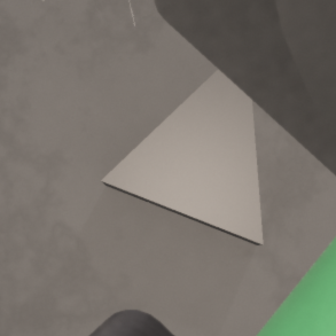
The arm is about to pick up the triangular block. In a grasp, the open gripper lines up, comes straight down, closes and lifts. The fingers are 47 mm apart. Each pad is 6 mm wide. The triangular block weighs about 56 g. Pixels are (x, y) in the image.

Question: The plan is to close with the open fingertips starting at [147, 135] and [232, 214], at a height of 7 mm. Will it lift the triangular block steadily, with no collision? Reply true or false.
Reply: false
